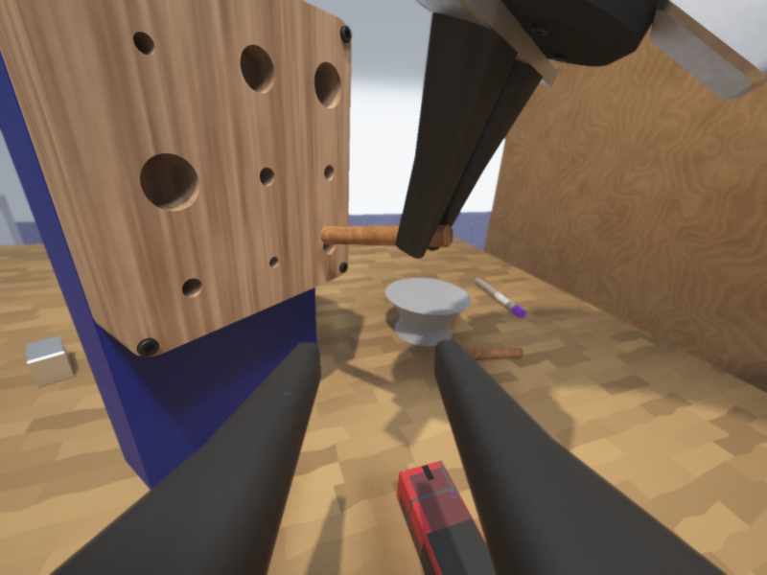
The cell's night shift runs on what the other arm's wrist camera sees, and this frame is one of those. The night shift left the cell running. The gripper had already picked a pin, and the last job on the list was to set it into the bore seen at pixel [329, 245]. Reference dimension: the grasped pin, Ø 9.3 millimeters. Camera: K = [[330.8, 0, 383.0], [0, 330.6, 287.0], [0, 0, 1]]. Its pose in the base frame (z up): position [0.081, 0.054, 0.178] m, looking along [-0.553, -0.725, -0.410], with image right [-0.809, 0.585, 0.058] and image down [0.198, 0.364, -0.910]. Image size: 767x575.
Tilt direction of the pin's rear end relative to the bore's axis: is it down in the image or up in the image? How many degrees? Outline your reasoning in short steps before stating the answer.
Tip at (325, 235)
50 mm back along its center line: (407, 235)
If it were straight, that would be at (406, 256)
The difference has a component of 20.1 px up in the image
At about 2.22 px/mm, that's 20.1 / 2.22 = 9.1 mm
Its rear end leans asin(9.1 / 50) = 10° that way, so its tip points down in the image
So: 10° up
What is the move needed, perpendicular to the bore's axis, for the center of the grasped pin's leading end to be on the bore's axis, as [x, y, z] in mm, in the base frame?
[-10.4, -3.8, -9.4]
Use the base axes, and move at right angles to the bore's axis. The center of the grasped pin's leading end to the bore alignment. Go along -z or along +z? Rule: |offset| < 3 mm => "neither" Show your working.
Move down in the image ≈ 4.6 mm, along [0.35, 0.13, -0.93]
Move farther from the camera ≈ 13.8 mm, along [-0.87, -0.32, -0.37]
z: 4.6 × -0.93 + 13.8 × -0.37 = -9.4 mm
So: -z
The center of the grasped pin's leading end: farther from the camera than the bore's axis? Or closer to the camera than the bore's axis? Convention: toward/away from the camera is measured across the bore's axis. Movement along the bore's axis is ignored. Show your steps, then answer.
Tip at (325, 235), bore at (329, 245)
Gap along the axis ≈ 7.2 mm
Pushed straight in, it lands at (315, 232)
Its miss has a component of 16.6 px closer to the camera
Scale that way ≈ 1.2 px/mm
Offset = 16.6 / 1.2 = 13.8 mm
So: Closer
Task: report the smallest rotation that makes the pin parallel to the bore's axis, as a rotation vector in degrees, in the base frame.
[-10, -4, 0]
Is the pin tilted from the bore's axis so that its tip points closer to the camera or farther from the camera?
Farther
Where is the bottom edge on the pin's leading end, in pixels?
(324, 242)
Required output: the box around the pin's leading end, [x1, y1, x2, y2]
[320, 228, 330, 242]
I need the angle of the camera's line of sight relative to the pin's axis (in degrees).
46
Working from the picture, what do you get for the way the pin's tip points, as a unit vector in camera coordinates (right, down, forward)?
[-0.83, -0.09, 0.55]
